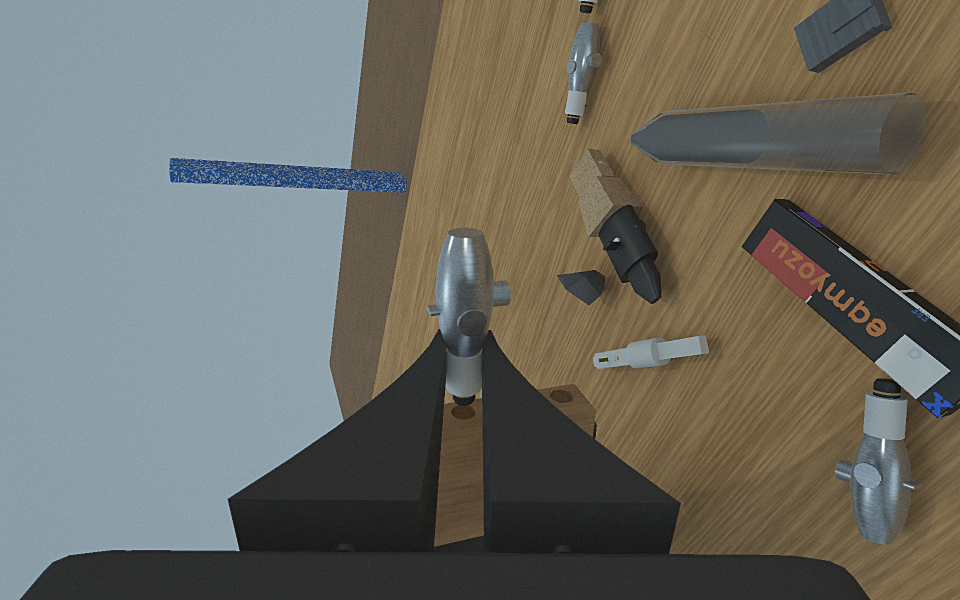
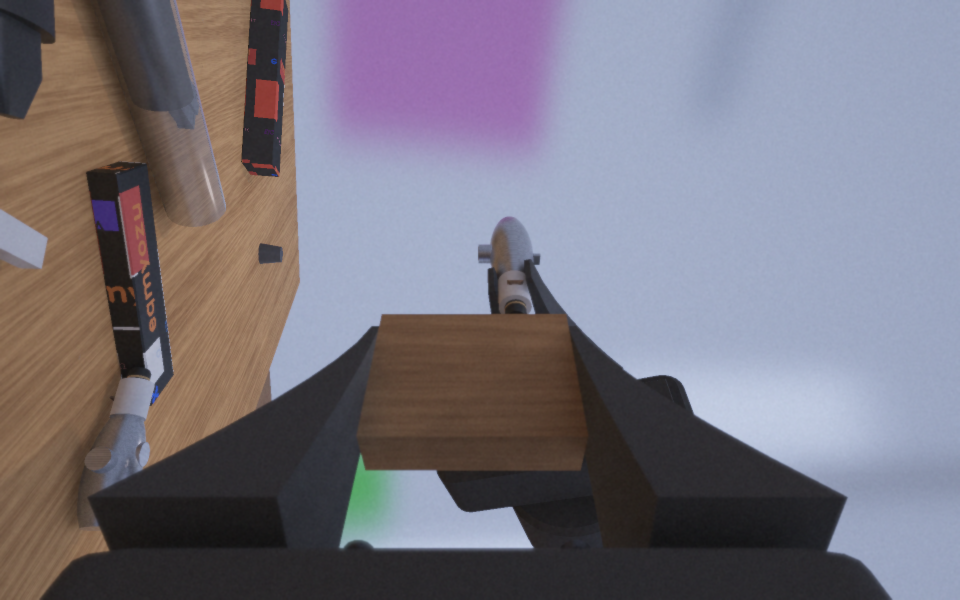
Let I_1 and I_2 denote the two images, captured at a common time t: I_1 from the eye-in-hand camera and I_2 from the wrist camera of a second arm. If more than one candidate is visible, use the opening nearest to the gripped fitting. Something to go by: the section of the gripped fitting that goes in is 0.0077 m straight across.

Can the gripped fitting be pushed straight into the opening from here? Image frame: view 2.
Yes. It's lined up and straight, so push it straight in.
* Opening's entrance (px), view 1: (463, 411)
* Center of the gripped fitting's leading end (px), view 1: (463, 400)
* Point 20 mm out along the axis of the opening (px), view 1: (464, 360)
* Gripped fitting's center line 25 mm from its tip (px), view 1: (464, 333)
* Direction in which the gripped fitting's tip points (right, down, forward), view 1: [-0.02, 0.91, 0.41]
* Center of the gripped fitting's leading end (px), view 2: (516, 317)
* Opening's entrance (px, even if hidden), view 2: (516, 326)
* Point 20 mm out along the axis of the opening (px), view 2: (514, 289)
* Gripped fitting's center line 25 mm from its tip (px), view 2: (512, 273)
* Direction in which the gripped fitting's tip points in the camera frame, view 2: [0.00, 0.66, -0.75]
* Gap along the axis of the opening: 4.6 mm
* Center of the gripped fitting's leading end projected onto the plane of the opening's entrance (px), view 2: (516, 326)
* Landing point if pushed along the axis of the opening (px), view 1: (463, 411)
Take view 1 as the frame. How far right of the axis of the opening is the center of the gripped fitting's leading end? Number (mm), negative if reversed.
0.0
